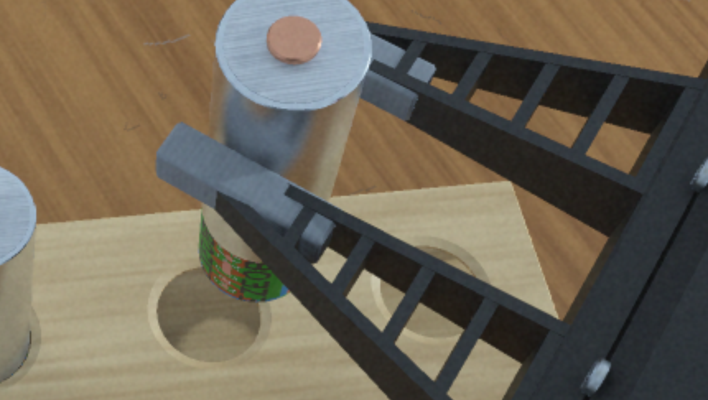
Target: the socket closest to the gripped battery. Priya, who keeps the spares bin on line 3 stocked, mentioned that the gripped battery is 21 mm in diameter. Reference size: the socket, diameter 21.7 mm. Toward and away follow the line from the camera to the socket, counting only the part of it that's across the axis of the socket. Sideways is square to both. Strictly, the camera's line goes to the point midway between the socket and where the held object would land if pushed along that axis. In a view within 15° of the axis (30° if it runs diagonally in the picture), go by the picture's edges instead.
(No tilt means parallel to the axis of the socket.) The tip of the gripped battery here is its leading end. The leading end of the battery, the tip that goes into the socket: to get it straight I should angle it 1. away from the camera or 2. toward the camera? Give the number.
2
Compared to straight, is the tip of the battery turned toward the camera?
No
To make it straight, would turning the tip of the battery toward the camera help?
Yes
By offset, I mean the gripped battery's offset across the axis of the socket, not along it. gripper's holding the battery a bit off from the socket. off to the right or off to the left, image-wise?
to the right
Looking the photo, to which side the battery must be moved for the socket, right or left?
Left
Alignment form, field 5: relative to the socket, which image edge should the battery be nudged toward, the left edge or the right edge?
Left edge
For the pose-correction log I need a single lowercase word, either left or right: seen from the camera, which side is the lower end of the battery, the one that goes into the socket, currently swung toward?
right
